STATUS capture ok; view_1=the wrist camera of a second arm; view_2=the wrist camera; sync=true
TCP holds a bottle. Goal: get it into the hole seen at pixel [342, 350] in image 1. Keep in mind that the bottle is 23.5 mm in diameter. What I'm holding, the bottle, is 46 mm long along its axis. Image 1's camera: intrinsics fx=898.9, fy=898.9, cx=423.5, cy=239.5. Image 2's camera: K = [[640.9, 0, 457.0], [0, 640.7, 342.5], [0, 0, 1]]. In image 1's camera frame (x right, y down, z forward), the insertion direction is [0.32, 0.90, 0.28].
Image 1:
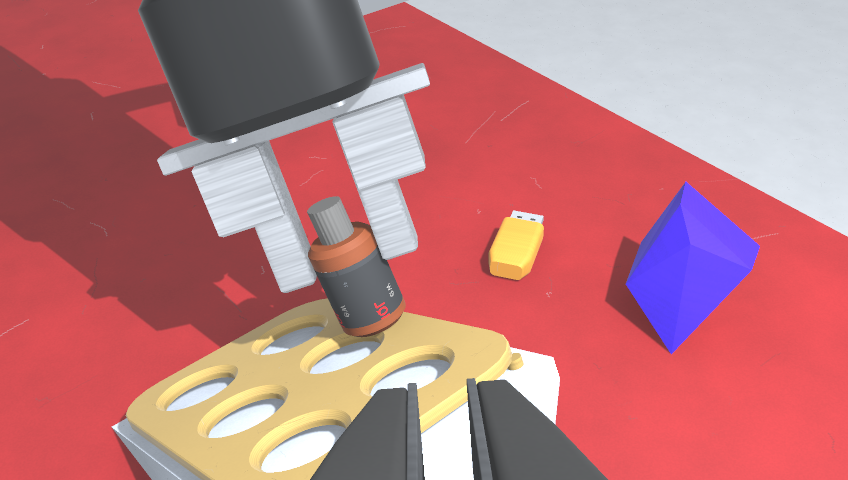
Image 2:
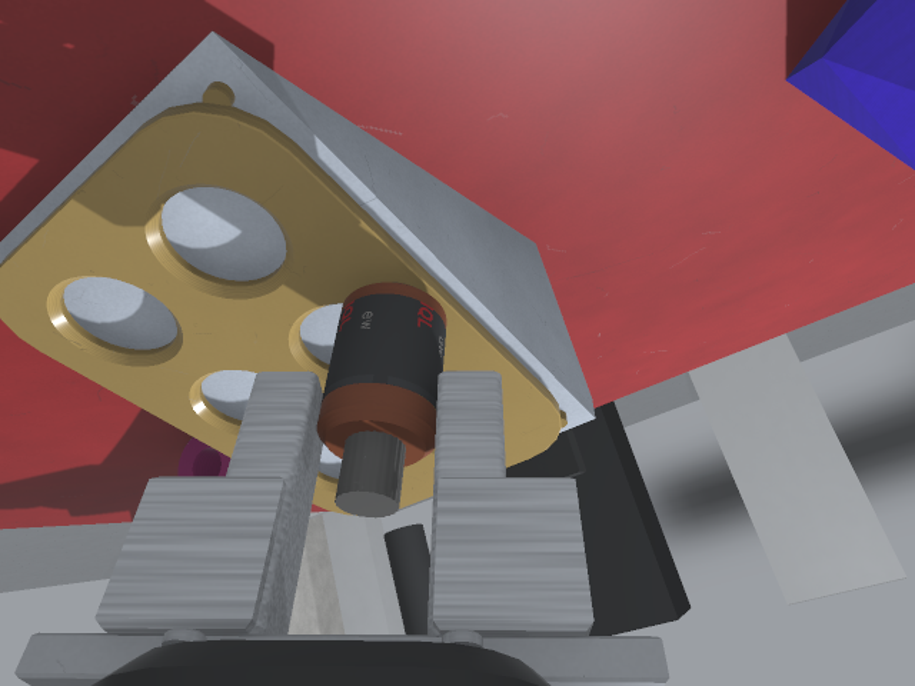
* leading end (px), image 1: (376, 320)
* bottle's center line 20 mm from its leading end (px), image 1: (354, 272)
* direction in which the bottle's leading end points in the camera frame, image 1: [0.35, 0.86, 0.38]
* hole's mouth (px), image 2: (351, 348)
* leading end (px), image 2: (395, 311)
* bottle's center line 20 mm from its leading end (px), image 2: (384, 385)
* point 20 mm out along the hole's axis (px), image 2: (339, 414)
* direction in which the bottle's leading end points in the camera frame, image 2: [0.05, -0.79, 0.61]
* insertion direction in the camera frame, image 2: [0.01, -0.73, 0.69]
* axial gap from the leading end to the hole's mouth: 1 mm
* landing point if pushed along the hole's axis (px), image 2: (395, 307)
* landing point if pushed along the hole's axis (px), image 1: (377, 323)
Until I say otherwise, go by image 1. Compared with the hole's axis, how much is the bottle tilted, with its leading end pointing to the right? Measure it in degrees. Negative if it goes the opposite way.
+3
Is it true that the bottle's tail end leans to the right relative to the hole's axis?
no
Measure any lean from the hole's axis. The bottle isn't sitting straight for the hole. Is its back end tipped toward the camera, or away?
Toward
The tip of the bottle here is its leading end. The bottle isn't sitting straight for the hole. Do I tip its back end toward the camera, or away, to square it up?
Away
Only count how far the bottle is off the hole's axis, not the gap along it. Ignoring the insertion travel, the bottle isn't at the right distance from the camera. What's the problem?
It's too far from the camera.
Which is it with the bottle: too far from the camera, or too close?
Too far from the camera, 11 mm.
